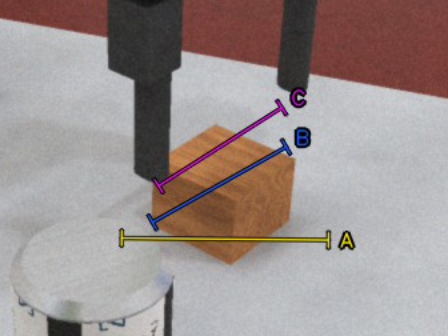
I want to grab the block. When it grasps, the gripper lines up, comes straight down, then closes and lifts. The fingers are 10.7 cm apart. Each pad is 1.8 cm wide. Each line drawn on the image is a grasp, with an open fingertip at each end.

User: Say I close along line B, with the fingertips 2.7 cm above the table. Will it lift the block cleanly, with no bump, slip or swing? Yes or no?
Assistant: Yes
